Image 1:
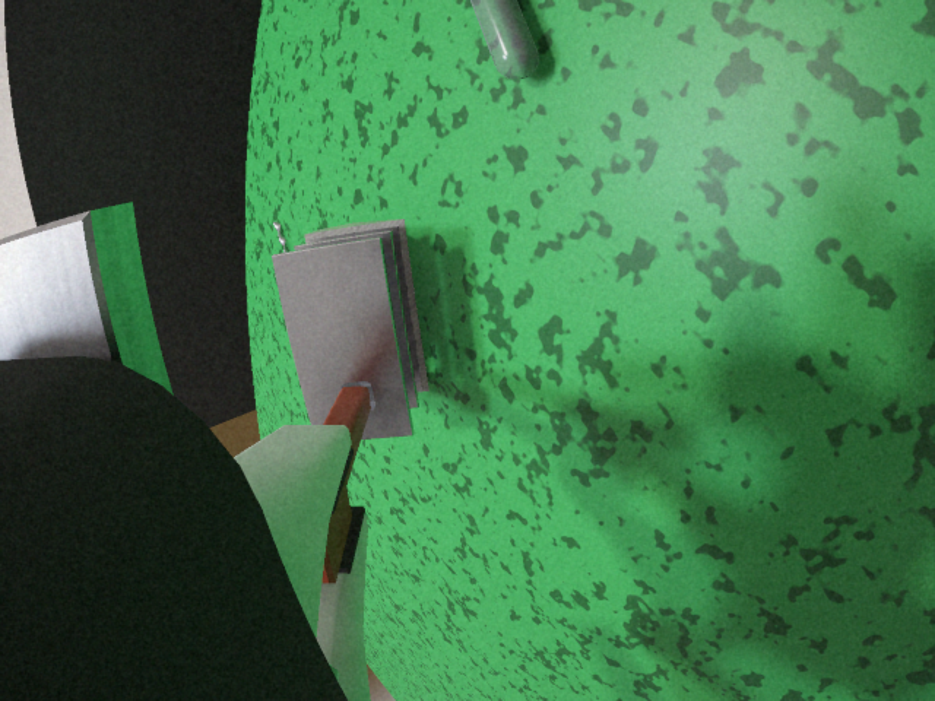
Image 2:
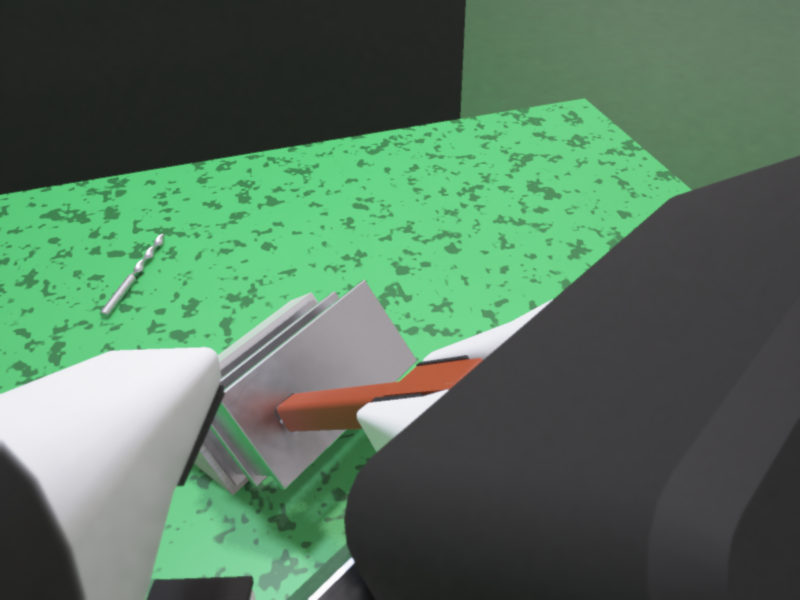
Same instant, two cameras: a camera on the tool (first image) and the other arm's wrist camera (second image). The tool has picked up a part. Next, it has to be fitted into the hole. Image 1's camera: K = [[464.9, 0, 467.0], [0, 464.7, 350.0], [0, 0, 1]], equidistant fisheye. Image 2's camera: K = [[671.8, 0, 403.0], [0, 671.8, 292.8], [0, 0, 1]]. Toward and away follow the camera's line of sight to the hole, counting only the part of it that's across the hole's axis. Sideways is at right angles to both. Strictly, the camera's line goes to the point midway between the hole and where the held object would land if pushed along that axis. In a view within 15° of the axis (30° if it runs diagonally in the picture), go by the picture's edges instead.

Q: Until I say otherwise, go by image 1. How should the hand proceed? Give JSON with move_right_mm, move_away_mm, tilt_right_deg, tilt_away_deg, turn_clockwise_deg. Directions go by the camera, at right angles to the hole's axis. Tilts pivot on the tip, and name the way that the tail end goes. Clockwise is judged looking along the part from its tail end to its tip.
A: {"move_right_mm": 0.3, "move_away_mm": -0.9, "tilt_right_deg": -1, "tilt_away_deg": 5, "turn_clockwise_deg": -4}
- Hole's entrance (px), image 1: (358, 397)
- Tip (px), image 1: (355, 399)
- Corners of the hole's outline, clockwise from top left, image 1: (339, 383), (370, 380), (376, 410), (345, 412)
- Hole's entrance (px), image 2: (294, 413)
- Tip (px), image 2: (293, 412)
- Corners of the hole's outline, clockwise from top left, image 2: (272, 410), (297, 388), (316, 416), (291, 438)
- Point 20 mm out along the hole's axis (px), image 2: (324, 410)
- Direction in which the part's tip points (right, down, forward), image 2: [-0.66, 0.17, 0.73]
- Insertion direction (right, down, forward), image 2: [-0.58, 0.19, 0.79]
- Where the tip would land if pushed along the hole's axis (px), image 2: (292, 412)
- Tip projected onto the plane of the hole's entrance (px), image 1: (356, 398)
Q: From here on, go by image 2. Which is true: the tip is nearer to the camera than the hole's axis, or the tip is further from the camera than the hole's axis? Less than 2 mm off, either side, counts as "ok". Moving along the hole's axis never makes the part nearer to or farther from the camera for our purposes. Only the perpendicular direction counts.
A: ok
